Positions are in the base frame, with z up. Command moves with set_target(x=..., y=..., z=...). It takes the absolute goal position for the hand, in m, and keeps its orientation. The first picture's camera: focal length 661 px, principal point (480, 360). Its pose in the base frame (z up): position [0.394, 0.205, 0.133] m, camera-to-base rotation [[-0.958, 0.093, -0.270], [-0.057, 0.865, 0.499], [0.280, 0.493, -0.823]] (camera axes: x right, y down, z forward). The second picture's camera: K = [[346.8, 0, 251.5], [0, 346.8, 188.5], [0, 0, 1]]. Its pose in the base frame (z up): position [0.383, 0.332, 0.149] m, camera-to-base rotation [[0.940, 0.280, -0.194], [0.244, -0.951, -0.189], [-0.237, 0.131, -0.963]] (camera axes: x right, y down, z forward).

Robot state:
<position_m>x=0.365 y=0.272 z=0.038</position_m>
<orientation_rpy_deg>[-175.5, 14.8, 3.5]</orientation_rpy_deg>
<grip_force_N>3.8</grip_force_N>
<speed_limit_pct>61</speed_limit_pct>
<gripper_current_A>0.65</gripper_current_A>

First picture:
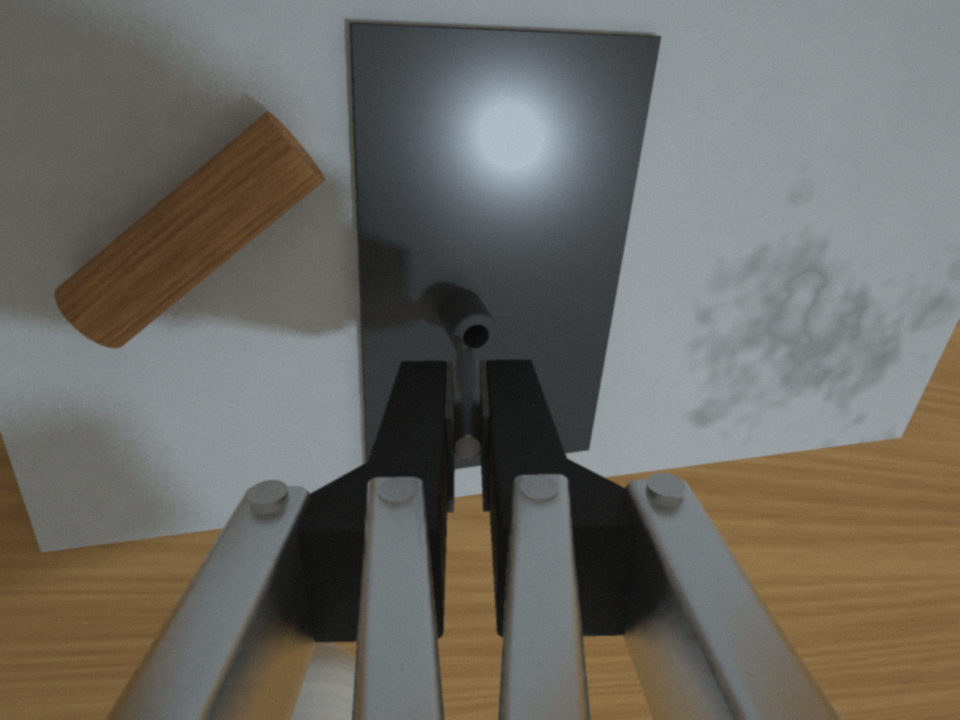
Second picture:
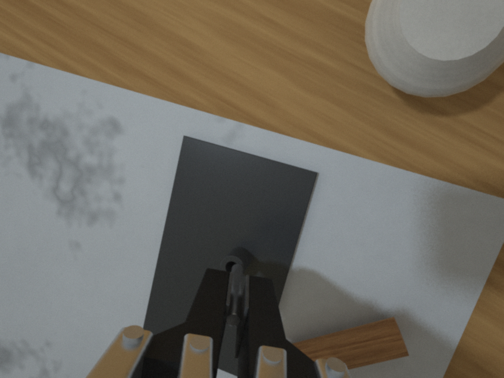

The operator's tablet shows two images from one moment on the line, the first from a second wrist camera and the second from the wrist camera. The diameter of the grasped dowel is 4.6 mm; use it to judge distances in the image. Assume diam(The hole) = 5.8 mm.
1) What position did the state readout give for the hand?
x=0.365 y=0.272 z=0.038
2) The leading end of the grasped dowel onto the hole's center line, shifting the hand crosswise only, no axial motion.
set_target(x=0.362, y=0.270, z=0.038)
